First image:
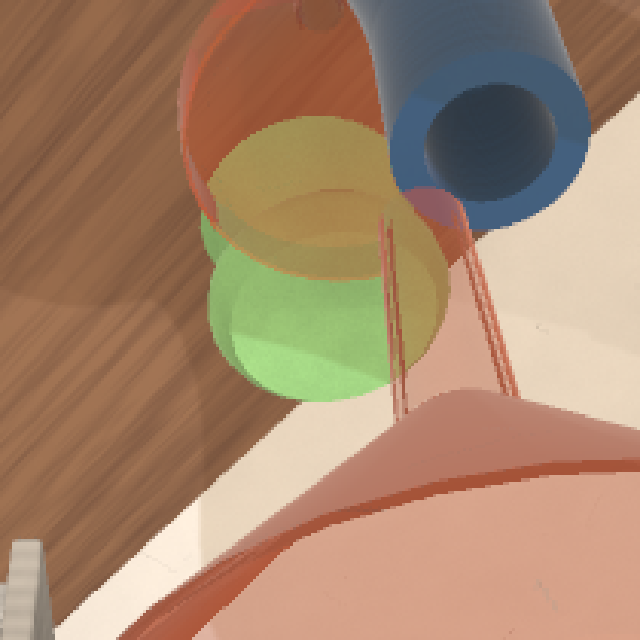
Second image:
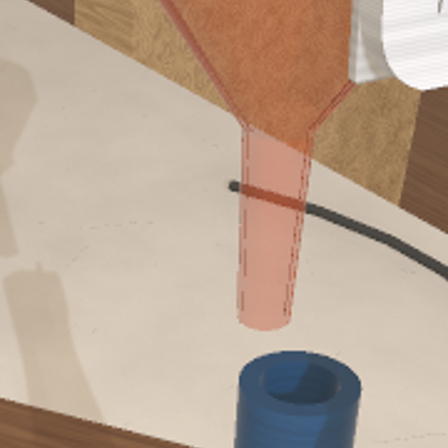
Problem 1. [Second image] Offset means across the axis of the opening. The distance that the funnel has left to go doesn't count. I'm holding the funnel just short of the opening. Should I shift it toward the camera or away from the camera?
I should shift it toward the camera.
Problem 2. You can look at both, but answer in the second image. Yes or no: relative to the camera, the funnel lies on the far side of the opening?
Yes
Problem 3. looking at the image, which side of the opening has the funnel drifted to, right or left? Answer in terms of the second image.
left
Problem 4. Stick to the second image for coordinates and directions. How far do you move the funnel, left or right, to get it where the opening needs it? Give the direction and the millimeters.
6.3 mm right
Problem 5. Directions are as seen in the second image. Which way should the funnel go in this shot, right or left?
It should go right.
